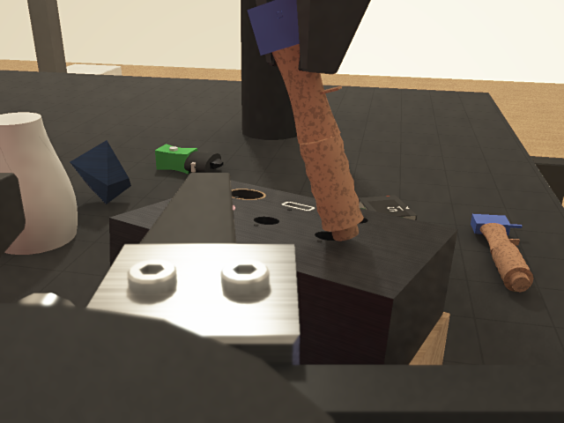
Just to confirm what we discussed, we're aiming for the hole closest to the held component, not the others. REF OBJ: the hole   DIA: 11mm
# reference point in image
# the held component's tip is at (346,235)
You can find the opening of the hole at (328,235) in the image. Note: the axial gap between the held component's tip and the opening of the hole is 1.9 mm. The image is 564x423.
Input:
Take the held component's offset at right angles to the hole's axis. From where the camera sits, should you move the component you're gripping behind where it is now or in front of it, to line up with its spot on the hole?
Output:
Behind
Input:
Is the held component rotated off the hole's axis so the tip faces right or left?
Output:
right
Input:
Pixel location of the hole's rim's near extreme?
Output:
(327,240)
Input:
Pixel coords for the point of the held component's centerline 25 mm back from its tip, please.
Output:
(329,175)
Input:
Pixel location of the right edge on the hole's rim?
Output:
(342,237)
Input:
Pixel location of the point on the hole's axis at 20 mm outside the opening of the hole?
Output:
(333,186)
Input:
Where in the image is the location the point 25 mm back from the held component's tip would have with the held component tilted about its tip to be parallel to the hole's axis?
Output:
(353,172)
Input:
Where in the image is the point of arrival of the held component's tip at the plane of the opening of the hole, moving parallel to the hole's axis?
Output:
(345,240)
